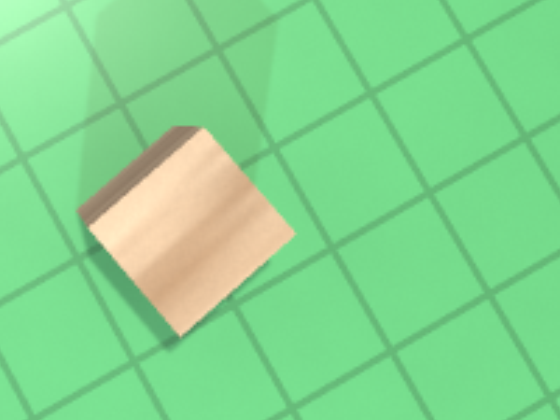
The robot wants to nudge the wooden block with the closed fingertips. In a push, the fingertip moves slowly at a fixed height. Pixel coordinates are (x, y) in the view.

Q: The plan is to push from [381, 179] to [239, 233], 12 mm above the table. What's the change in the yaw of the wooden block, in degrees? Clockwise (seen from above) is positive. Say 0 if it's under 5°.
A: 21
